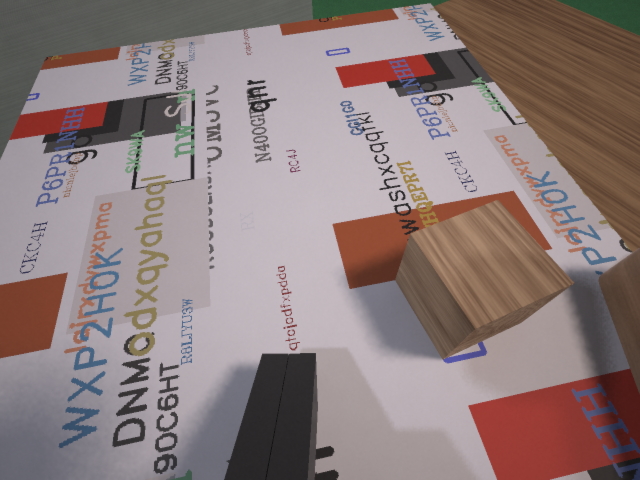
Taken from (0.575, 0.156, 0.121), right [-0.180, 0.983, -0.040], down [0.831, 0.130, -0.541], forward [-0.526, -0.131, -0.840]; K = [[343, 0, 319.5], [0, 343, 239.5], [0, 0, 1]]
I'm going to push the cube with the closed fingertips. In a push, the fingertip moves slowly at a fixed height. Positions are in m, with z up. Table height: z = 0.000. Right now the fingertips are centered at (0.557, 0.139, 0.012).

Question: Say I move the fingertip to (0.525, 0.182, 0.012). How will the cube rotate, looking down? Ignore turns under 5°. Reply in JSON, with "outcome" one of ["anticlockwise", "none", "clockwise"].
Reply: {"outcome": "none"}

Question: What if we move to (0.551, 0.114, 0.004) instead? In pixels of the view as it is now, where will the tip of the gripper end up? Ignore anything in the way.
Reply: (225, 353)
